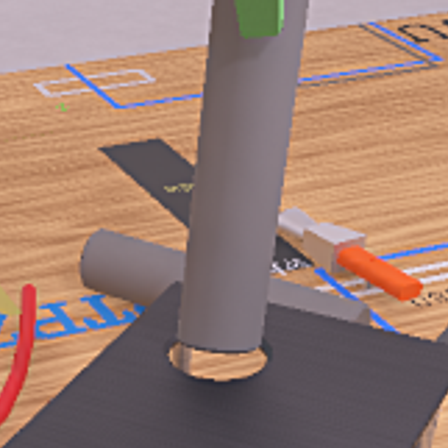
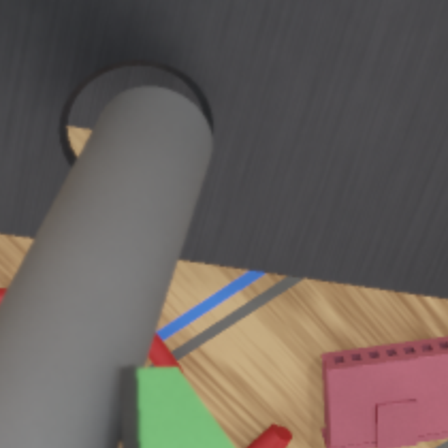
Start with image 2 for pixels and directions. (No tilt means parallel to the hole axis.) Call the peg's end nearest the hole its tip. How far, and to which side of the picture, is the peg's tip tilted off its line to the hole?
16° to the right
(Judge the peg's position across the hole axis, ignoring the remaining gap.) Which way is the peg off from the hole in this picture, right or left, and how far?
Right, 3 mm
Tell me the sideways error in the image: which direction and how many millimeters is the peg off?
Right, 3 mm
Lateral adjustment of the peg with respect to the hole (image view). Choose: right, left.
Left
